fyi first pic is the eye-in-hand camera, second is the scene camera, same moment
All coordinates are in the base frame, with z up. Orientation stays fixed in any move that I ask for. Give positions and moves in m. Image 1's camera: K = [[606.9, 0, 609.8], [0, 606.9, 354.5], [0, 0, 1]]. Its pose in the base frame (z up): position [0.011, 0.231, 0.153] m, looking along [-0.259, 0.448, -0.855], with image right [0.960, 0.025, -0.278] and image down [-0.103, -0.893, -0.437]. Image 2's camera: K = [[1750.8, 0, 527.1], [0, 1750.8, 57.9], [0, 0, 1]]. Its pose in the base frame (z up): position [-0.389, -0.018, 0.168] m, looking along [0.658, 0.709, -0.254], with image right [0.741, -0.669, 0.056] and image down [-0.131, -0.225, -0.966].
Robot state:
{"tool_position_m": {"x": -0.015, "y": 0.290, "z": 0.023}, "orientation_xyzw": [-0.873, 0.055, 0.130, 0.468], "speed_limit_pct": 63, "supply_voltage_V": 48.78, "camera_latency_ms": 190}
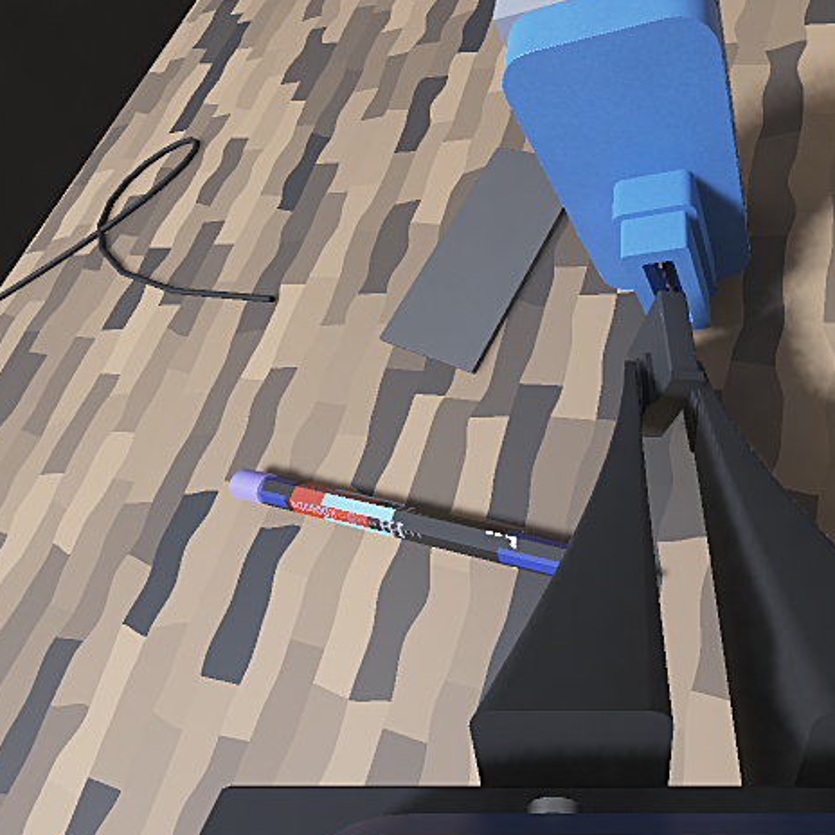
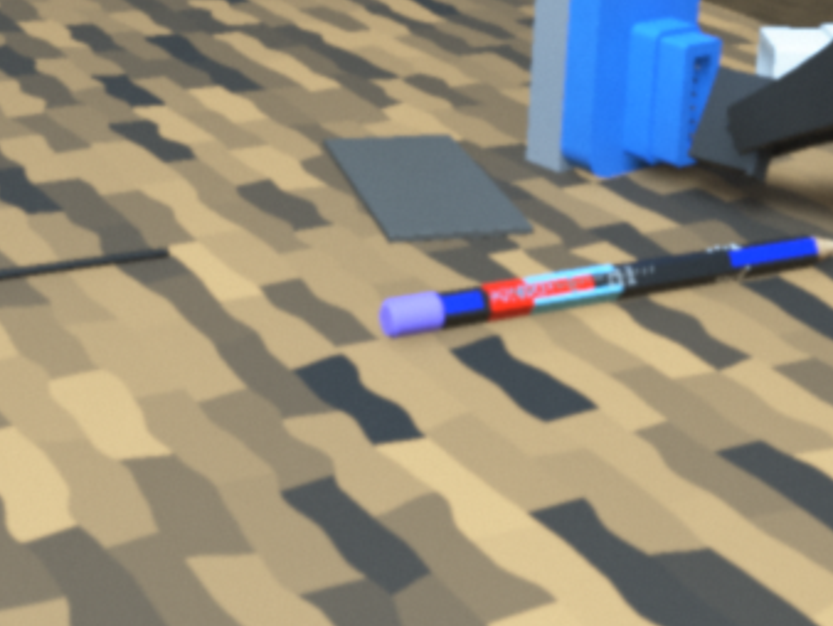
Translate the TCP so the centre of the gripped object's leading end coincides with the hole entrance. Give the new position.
{"x": -0.011, "y": 0.297, "z": 0.024}

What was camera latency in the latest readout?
190 ms

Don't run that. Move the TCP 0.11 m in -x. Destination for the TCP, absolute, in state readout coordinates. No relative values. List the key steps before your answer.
Now at {"x": -0.015, "y": 0.290, "z": 0.023}
Move by {"x": -0.110, "y": 0.000, "z": 0.000}
x: -0.015 - 0.110 = -0.125
y: 0.290 + 0.000 = 0.290
z: 0.023 + 0.000 = 0.023
Final answer: {"x": -0.125, "y": 0.290, "z": 0.023}
